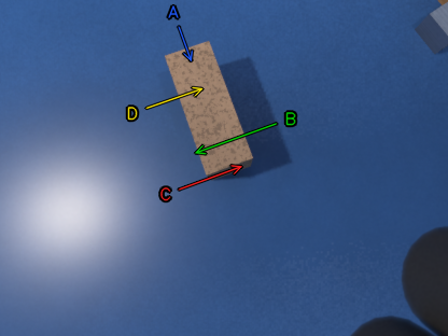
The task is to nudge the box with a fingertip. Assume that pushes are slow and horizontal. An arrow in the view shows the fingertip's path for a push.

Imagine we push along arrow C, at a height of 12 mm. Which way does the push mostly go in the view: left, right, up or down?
right

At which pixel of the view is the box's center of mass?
[210, 114]

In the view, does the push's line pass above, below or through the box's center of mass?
Below it

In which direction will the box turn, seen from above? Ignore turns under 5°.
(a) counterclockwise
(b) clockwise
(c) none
a
